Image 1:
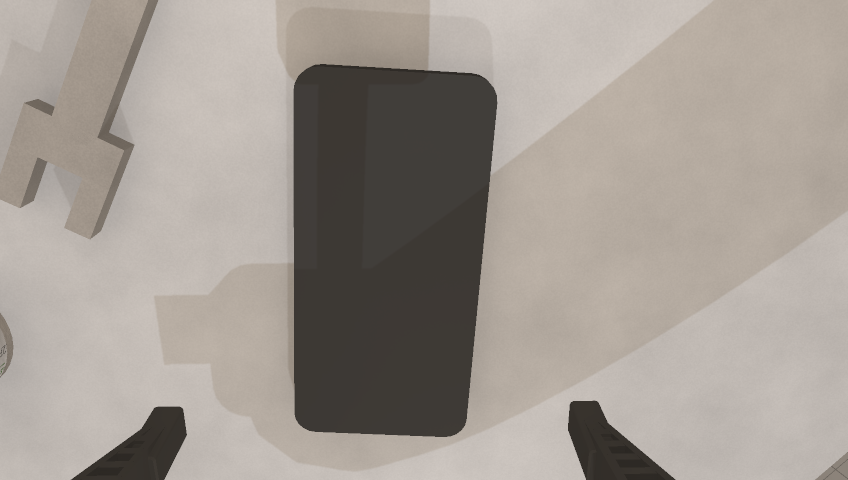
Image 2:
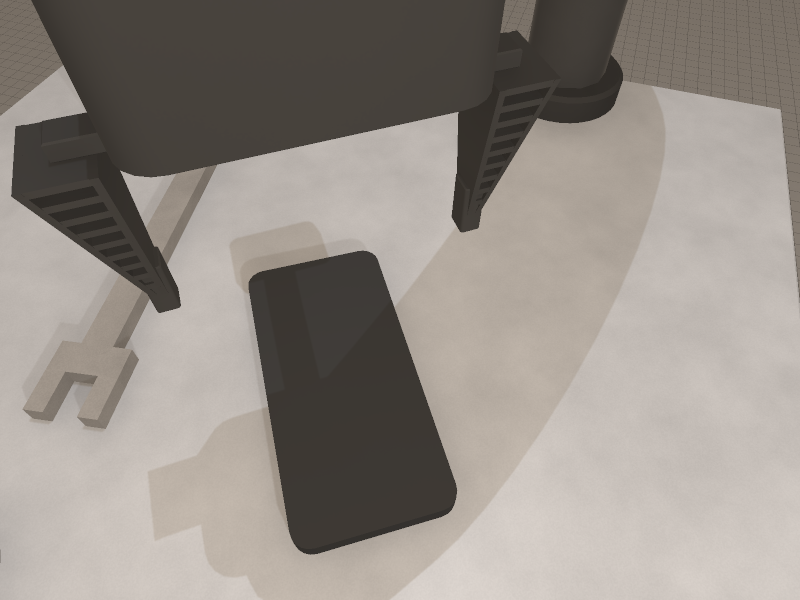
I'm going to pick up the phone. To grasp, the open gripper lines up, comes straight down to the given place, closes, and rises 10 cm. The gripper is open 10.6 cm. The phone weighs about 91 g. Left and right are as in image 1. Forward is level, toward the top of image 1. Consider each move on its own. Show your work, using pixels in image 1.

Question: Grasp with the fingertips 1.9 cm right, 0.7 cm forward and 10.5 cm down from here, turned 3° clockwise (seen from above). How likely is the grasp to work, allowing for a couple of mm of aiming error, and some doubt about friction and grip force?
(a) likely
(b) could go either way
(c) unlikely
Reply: Open fingertips: (306, 253) and (558, 262)
Their height above the table: 0.0 cm
Way in: a finger hits the phone at (301, 271).
Answer: c

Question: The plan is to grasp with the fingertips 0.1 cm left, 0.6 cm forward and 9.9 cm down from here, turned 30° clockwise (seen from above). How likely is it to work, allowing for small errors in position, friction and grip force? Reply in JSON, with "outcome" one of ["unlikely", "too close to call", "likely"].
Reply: Open fingertips: (268, 204) and (494, 321)
Their height above the table: 0.5 cm
Way in: clear.
The fingers overlap it by 0.4 cm from their tips.
Width at the pads: 8.8 cm
Once gripped, the pads press on it about 25° from head-on.
Weight: about 91 g
Center of mass: (388, 266), 0.0 cm horizontally from the middle of where it's gripped
The pads can hold that.
Answer: {"outcome": "likely"}

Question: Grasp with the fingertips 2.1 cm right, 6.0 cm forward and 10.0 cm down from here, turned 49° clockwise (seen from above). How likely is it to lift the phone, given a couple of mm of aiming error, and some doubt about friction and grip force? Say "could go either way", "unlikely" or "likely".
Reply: Open fingertips: (345, 26) and (526, 230)
Their height above the table: 0.5 cm
Way in: clear.
The fingers overlap it by 0.4 cm from their tips.
They meet a corner or a slope.
That's too steep for friction to hold.
Answer: unlikely

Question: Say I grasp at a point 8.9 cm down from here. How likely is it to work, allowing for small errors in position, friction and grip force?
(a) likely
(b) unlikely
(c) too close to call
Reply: Open fingertips: (254, 290) and (519, 287)
Their height above the table: 1.6 cm
Way in: clear.
Between the pads: nothing. They close 0.6 cm short of it.
Answer: b

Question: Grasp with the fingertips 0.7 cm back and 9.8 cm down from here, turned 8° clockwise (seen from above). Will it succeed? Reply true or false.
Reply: Open fingertips: (260, 281) and (513, 309)
Their height above the table: 0.7 cm
Way in: clear.
The fingers overlap it by 0.3 cm from their tips.
Width at the pads: 7.6 cm
Once gripped, the pads press on it head-on.
Weight: about 91 g
Center of mass: (388, 266), 1.3 cm horizontally from the middle of where it's gripped
The pads can hold that.
Answer: true
